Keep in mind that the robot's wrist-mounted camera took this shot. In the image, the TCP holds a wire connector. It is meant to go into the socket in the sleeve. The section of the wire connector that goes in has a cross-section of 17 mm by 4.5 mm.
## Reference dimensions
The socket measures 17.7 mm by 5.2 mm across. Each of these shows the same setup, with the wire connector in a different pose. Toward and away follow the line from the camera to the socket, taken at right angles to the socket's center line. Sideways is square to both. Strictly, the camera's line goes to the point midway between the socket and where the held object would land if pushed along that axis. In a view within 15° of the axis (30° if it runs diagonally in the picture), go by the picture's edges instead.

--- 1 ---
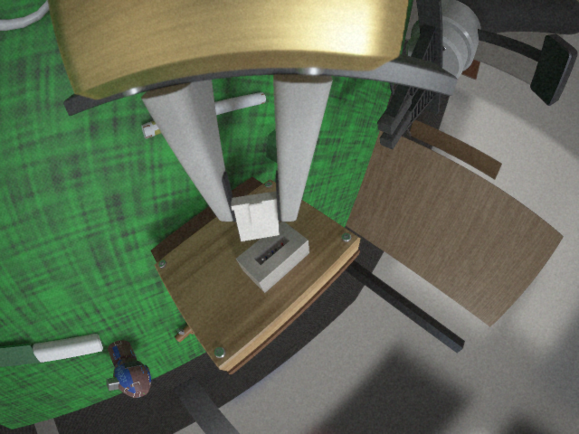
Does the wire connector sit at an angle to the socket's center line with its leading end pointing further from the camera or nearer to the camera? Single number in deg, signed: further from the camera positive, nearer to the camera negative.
-3

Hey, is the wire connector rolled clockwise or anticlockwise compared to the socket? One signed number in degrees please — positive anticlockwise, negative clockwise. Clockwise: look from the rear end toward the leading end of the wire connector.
-30

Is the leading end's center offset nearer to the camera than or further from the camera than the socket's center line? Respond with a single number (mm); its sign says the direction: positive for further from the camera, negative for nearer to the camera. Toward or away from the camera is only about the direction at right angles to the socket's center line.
6
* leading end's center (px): [259, 234]
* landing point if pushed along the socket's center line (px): [262, 242]

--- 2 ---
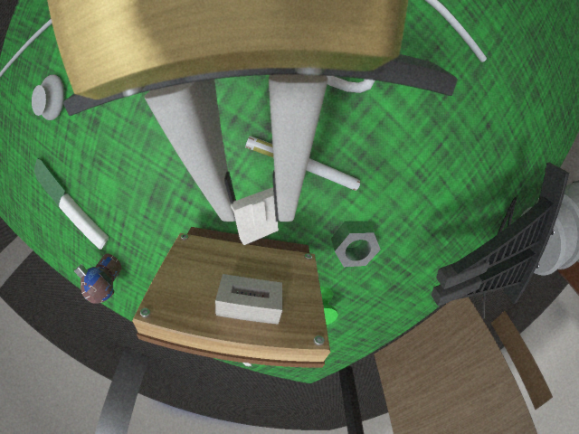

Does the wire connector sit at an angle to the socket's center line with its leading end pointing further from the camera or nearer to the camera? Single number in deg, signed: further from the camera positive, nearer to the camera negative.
14

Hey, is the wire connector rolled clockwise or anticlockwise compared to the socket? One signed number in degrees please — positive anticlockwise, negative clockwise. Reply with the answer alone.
31

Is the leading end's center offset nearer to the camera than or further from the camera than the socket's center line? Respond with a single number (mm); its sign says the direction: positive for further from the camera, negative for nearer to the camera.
14
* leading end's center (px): [259, 234]
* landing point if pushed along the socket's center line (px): [253, 271]

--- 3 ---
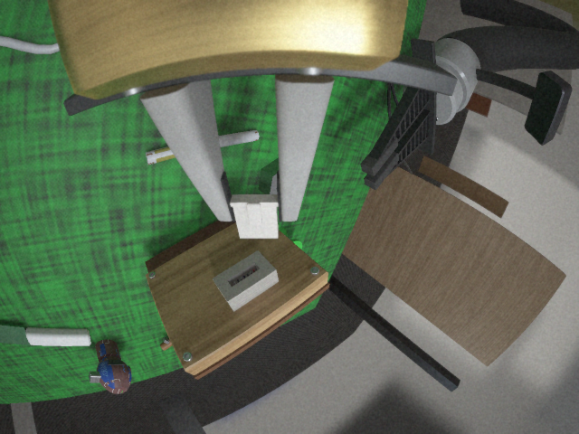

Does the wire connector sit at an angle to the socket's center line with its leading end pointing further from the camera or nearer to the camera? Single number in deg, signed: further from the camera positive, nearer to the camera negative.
3

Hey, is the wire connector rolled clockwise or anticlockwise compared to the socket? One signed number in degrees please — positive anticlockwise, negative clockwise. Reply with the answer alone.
-39

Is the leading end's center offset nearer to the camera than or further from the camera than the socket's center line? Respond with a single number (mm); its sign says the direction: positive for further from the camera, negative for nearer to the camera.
1
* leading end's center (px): [259, 234]
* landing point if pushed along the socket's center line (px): [266, 265]

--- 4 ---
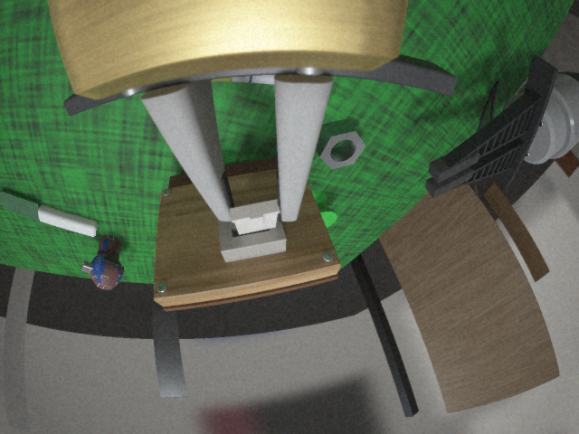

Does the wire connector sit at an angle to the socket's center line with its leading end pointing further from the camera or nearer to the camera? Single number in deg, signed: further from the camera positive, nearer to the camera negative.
17

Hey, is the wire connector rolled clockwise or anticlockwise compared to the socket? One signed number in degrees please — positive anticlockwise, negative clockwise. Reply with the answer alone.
1

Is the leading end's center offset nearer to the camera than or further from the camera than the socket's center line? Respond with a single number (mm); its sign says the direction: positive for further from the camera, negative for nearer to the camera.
0
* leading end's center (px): [256, 226]
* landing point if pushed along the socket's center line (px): [256, 227]

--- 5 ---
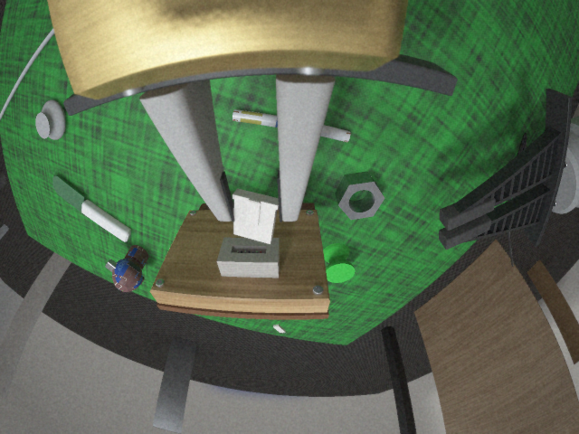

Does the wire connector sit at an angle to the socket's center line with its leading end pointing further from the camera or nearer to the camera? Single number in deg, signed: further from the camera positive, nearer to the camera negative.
2

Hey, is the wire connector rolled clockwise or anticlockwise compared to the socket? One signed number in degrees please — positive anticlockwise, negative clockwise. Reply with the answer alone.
-11

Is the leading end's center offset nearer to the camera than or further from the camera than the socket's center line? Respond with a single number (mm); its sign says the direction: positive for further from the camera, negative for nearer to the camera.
-6
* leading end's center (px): [253, 236]
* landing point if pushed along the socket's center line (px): [256, 256]

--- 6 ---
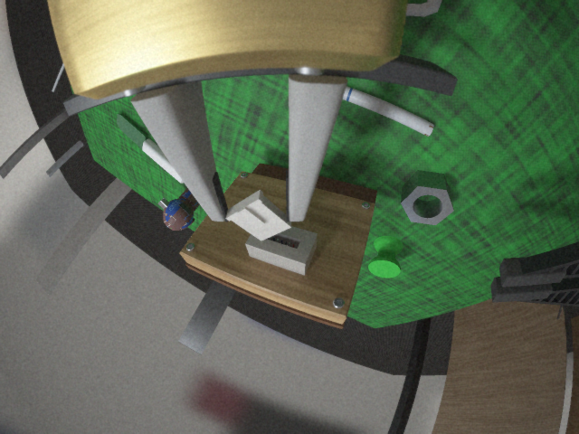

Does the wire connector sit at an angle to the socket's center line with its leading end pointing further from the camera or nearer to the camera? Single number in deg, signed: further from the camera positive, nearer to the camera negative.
-6

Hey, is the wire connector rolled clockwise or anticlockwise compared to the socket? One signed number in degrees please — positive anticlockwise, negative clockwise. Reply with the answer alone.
22

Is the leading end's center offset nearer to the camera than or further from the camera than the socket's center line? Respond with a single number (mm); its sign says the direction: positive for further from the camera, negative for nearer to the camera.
0
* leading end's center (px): [276, 230]
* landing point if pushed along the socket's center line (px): [277, 239]

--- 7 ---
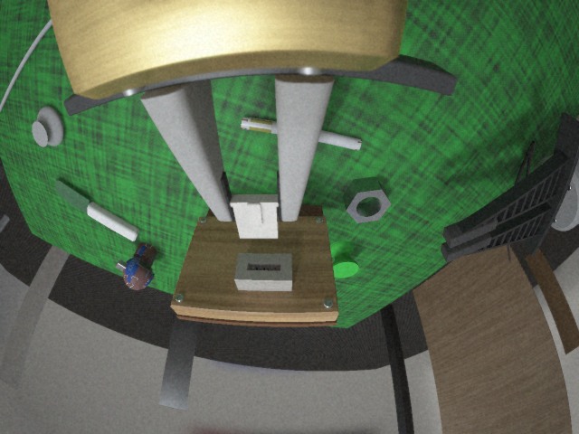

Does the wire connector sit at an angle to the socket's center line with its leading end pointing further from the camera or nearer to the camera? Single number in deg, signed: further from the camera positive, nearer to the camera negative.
0

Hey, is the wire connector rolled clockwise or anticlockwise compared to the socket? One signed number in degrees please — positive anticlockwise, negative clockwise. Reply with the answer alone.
0

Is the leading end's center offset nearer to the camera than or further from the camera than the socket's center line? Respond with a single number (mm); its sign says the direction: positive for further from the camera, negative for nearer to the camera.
0
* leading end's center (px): [259, 234]
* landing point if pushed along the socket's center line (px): [263, 266]

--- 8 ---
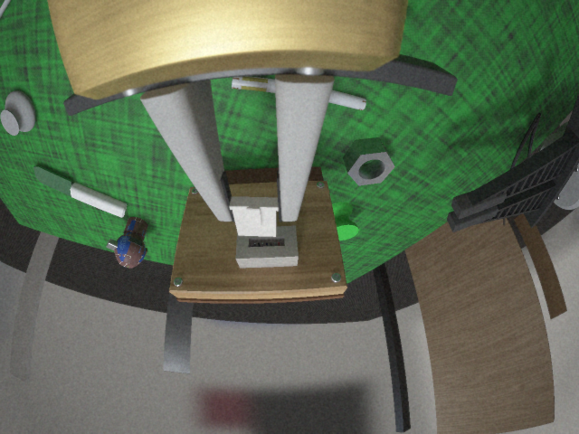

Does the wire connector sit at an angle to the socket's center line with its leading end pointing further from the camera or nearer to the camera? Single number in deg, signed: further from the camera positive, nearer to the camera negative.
-2

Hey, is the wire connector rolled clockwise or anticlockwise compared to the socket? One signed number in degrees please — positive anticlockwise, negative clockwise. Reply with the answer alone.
-3
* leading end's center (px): [257, 232]
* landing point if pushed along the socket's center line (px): [259, 242]
